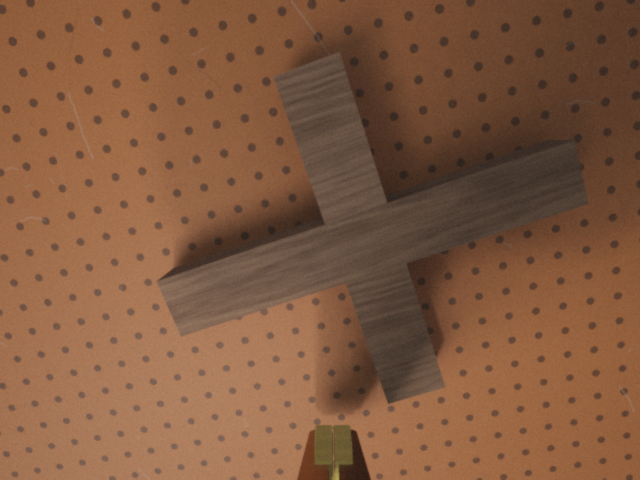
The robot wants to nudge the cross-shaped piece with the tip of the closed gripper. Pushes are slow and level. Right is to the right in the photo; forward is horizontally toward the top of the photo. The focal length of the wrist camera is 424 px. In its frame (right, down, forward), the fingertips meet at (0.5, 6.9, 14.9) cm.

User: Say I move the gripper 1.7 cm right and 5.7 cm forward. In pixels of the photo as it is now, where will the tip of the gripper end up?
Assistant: (386, 279)

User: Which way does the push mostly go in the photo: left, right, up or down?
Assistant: up

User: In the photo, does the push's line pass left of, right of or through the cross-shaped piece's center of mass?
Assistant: Right of it

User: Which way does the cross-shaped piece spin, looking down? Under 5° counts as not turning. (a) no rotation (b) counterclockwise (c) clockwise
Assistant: b

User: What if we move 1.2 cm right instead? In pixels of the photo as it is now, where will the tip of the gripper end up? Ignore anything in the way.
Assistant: (367, 435)
